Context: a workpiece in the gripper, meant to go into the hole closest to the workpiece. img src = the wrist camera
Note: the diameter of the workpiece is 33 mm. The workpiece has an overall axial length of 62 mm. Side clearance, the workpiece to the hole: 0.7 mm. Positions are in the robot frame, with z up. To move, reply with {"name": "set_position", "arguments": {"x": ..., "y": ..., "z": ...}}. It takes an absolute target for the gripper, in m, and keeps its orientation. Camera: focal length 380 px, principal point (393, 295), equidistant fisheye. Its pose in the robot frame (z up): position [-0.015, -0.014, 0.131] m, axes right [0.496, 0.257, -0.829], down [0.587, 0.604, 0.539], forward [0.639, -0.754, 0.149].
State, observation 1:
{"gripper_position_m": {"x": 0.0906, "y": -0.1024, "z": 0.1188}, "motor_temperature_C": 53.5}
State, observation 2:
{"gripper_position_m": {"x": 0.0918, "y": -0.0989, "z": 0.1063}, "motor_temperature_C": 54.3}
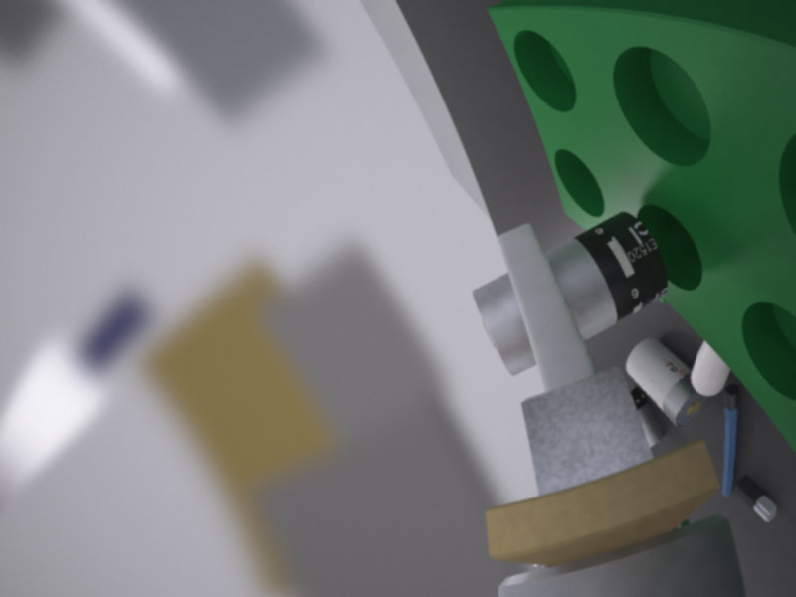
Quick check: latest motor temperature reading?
54.3 C
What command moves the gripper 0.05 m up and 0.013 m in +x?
{"name": "set_position", "arguments": {"x": 0.1048, "y": -0.0989, "z": 0.1563}}
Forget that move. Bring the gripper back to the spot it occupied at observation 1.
{"name": "set_position", "arguments": {"x": 0.0906, "y": -0.1024, "z": 0.1188}}
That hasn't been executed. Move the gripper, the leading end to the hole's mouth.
{"name": "set_position", "arguments": {"x": 0.0914, "y": -0.0937, "z": 0.0977}}
